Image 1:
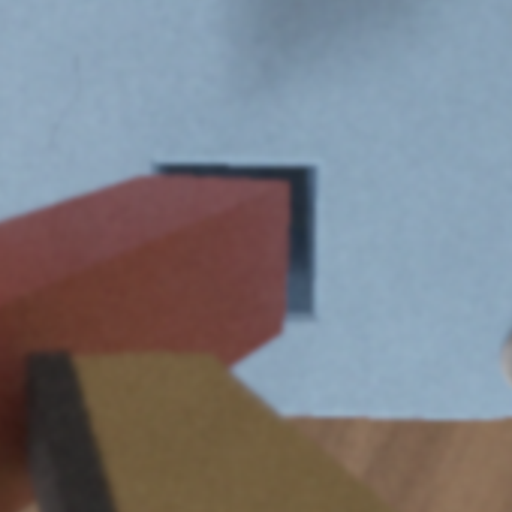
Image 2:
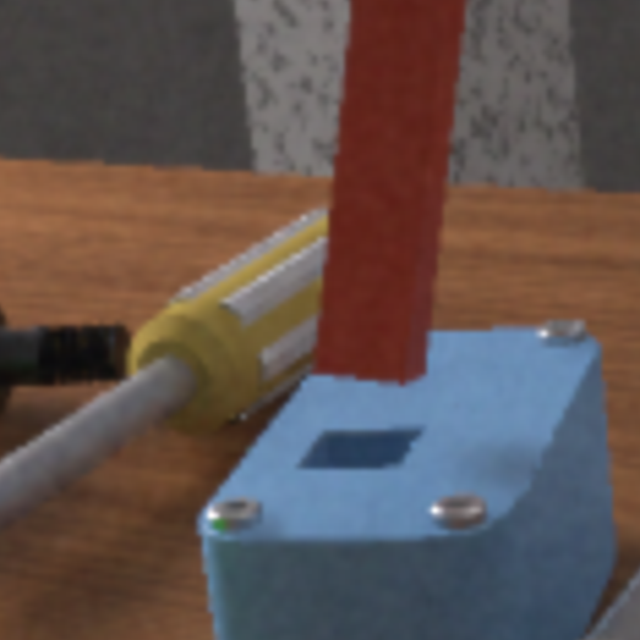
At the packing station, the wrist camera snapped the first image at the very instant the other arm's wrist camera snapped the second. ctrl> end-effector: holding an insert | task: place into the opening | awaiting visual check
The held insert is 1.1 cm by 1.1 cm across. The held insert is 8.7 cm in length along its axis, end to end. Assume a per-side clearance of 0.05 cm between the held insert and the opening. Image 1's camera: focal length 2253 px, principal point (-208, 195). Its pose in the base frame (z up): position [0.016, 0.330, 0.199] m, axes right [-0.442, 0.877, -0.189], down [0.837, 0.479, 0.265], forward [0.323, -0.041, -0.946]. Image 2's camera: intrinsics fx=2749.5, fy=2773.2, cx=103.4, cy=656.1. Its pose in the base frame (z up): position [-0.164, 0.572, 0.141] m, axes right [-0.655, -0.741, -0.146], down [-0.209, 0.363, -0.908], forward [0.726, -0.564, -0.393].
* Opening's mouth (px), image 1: (236, 240)
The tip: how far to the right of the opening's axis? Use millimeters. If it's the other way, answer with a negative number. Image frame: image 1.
-1.8
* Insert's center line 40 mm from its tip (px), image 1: (31, 339)
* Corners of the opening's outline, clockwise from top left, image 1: (157, 164), (317, 165), (315, 316), (157, 313)
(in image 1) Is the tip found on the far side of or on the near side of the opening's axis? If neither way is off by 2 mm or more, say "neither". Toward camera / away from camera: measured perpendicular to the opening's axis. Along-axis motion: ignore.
neither
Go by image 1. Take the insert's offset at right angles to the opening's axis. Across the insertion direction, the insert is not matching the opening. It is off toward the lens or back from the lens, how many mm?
Toward the lens, 1.5 mm.
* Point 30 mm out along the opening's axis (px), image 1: (235, 372)
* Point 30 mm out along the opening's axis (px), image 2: (332, 203)
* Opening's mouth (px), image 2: (361, 448)
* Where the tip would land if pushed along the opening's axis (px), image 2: (377, 443)
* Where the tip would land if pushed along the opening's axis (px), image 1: (213, 220)
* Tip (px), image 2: (369, 375)
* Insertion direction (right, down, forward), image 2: [0.15, 0.91, 0.39]
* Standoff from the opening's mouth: 8.5 mm
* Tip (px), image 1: (212, 252)
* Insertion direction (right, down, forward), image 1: [0.19, -0.27, 0.95]
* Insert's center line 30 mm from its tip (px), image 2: (397, 117)
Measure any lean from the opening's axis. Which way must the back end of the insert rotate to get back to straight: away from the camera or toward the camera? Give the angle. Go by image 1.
Away from the camera, 8.9°
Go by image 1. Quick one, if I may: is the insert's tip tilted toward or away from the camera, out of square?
Away
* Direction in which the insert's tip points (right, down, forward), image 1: [0.43, -0.10, 0.90]
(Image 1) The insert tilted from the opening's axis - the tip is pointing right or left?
Right
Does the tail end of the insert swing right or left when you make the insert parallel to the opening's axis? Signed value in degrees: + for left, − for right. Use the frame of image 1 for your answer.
-14.4
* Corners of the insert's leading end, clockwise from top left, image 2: (312, 373), (336, 365), (425, 376), (403, 385)
